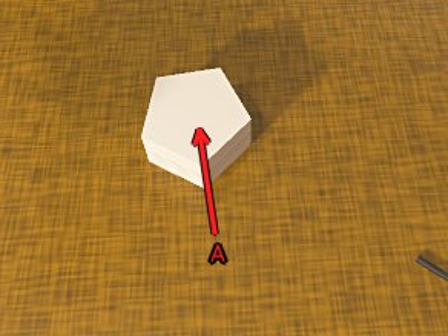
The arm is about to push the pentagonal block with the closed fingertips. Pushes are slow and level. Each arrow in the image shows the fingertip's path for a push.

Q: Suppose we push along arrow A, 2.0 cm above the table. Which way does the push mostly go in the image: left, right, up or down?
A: up

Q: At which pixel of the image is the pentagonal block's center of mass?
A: [196, 125]

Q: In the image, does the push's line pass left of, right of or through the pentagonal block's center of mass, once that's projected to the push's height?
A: Through it

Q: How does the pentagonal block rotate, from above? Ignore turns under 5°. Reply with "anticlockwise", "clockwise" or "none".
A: none
